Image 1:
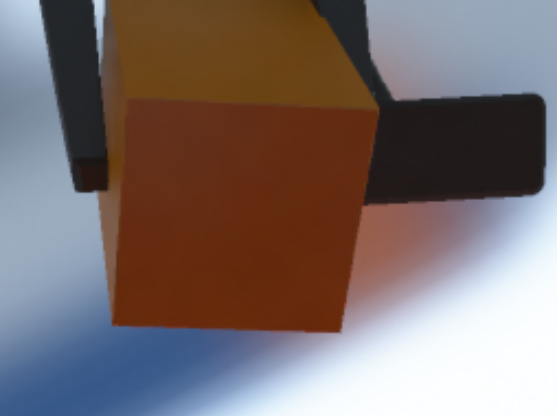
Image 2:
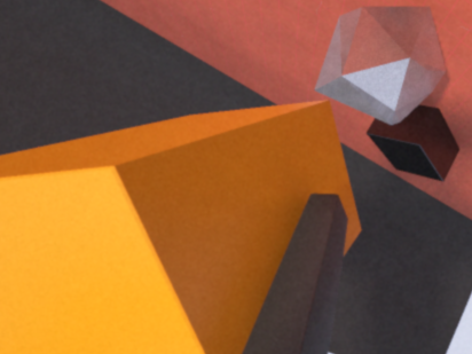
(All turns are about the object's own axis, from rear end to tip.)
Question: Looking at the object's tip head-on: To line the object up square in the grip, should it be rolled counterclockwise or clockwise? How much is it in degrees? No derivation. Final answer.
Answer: 7 degrees counterclockwise

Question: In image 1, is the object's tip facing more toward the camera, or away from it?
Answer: Toward
